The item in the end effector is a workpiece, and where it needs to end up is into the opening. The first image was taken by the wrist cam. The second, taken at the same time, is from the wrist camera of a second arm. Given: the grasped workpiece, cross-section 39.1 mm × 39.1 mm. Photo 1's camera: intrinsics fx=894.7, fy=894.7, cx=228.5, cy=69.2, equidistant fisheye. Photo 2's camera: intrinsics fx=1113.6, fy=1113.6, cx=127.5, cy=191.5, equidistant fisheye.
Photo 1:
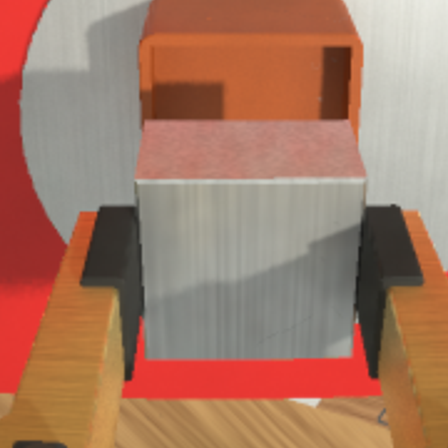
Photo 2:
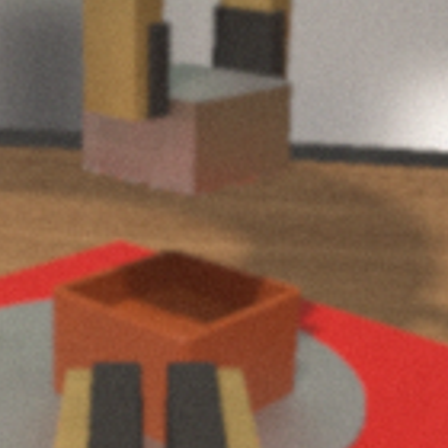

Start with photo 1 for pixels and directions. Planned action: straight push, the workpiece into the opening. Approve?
Yes. It's lined up and straight, so guide it straight in.
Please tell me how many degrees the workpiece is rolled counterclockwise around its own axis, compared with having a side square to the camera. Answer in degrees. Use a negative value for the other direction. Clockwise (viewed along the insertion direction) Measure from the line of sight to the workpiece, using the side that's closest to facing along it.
-3.3
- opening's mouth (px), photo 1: (250, 137)
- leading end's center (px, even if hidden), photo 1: (246, 208)
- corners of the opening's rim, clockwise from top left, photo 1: (149, 46), (352, 46), (341, 220), (156, 221)
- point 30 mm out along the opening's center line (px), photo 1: (254, 201)
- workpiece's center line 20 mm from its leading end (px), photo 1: (249, 263)
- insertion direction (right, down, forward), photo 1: [-0.01, -0.36, 0.93]
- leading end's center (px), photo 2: (186, 169)
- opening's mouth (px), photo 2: (177, 289)
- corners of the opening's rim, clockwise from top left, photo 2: (60, 288), (172, 251), (292, 289), (183, 335)
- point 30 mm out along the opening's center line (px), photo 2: (179, 184)
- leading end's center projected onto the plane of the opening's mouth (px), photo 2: (183, 288)
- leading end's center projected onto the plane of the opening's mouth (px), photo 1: (243, 134)
